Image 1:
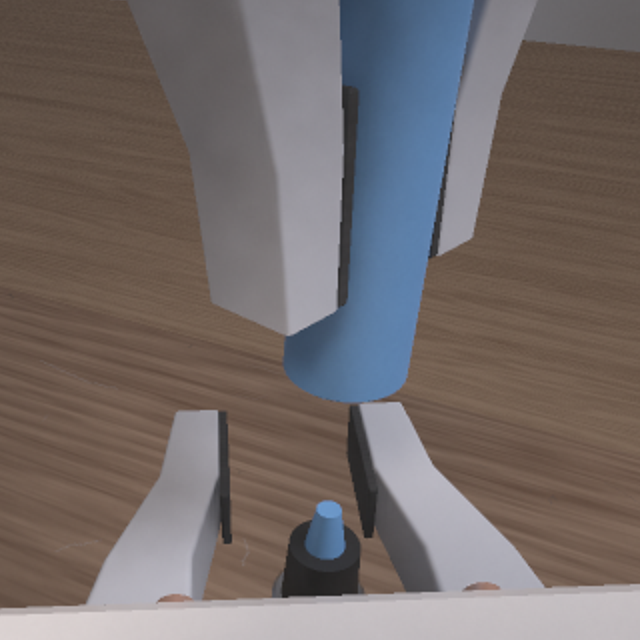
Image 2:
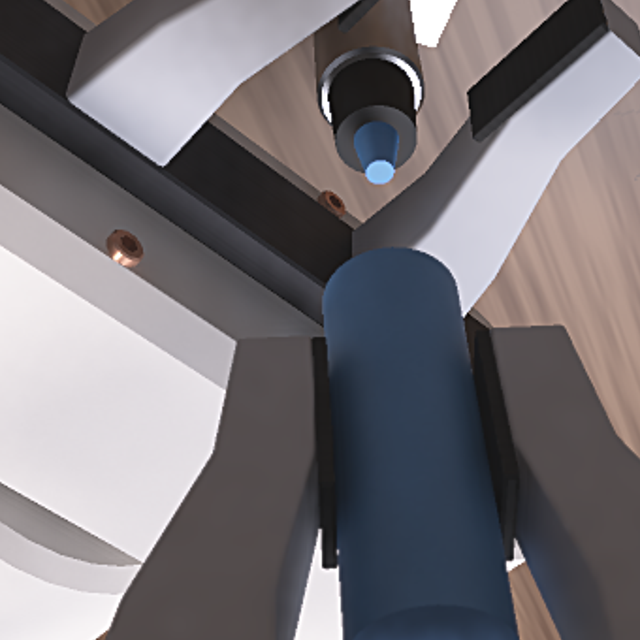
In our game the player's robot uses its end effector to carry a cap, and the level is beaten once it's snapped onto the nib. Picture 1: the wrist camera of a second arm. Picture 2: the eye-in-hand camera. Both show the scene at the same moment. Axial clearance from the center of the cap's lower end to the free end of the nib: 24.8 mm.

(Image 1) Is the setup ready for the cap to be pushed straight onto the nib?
Yes. It's lined up and straight, so push it straight on.
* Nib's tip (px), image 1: (329, 509)
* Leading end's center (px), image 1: (344, 367)
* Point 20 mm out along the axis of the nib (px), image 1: (342, 397)
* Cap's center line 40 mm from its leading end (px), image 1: (386, 18)
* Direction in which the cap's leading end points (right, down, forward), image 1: [-0.01, 0.81, 0.59]
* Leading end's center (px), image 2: (390, 298)
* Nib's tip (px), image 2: (379, 172)
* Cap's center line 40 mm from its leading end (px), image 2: (423, 580)
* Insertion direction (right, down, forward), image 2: [-0.01, -0.66, 0.76]
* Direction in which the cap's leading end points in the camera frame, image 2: [-0.02, -0.65, 0.76]
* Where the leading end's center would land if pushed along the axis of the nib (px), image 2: (376, 173)
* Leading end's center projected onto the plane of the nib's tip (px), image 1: (327, 511)
